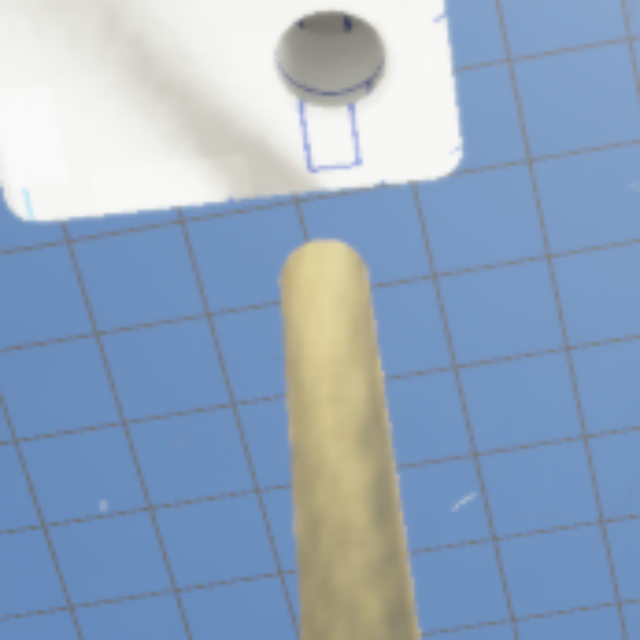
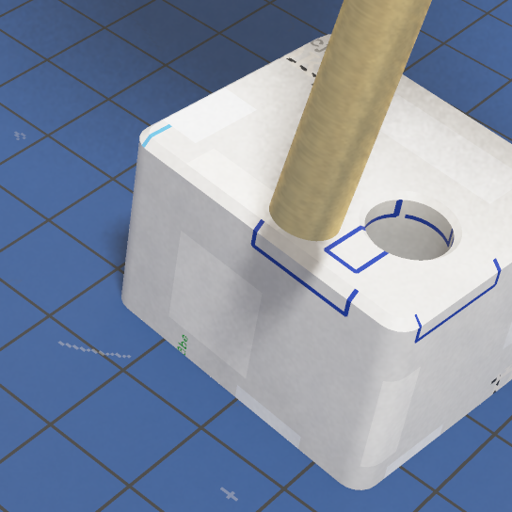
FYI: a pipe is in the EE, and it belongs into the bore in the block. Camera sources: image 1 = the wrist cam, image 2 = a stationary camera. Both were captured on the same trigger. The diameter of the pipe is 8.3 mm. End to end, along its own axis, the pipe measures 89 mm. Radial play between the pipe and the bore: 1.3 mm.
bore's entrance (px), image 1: (330, 64)
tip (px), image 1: (324, 280)
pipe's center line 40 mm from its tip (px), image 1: (351, 546)
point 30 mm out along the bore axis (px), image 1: (333, 258)
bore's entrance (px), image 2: (410, 224)
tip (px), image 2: (304, 216)
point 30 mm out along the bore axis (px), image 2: (464, 20)
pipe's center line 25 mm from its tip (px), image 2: (375, 32)
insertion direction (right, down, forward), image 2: [-0.09, 0.76, 0.65]
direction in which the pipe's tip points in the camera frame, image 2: [-0.23, 0.77, 0.59]
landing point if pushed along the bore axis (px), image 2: (292, 274)
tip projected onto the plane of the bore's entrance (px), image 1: (323, 222)
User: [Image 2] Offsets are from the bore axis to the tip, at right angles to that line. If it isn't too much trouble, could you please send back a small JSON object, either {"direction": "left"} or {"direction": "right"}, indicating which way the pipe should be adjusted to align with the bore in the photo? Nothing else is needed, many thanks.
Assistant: {"direction": "right"}
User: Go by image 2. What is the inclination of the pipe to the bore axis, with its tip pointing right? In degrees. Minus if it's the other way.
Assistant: -7
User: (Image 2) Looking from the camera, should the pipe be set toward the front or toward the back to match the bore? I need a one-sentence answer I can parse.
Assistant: It should be set toward the back.
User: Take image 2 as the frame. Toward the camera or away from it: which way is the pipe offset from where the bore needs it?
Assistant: Toward
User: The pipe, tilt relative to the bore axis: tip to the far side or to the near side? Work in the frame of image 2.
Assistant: near side
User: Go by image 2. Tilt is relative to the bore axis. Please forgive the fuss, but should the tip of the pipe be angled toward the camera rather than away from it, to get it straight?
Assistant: No
